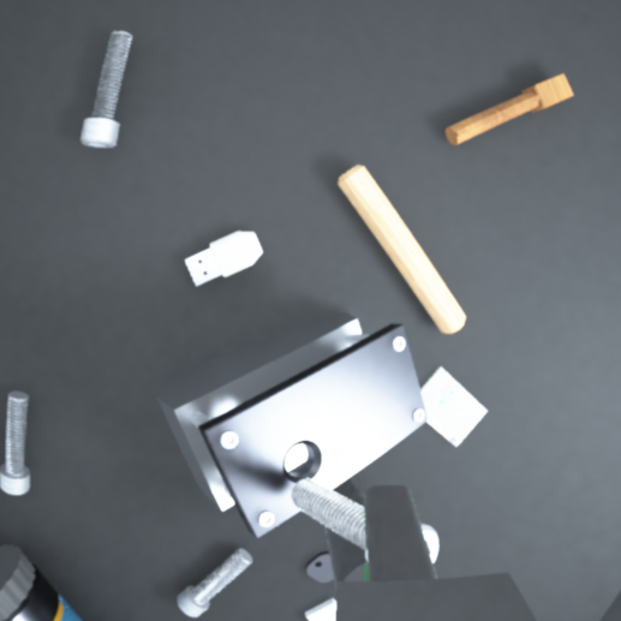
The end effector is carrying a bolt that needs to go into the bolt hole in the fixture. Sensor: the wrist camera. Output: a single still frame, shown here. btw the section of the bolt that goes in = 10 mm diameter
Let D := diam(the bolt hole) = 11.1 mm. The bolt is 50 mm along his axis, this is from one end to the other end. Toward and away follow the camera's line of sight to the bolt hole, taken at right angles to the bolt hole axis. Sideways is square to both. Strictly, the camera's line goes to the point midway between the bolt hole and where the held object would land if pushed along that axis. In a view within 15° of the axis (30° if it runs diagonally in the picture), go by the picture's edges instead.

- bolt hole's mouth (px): (303, 462)
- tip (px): (303, 493)
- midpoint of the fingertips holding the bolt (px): (386, 537)
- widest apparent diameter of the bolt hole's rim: 34 px
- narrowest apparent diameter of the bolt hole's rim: 28 px
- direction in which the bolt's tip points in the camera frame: [-0.61, 0.00, 0.80]
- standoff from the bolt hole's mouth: 0.69 cm
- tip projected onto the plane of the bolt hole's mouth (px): (292, 486)
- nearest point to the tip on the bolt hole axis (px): (314, 467)
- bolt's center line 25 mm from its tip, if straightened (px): (352, 521)
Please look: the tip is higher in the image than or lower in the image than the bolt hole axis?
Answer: lower
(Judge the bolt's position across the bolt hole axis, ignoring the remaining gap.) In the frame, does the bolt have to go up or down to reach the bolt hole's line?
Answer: It has to go up in the frame.
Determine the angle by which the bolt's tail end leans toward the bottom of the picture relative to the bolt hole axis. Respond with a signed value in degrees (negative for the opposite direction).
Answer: 0
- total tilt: 0 deg
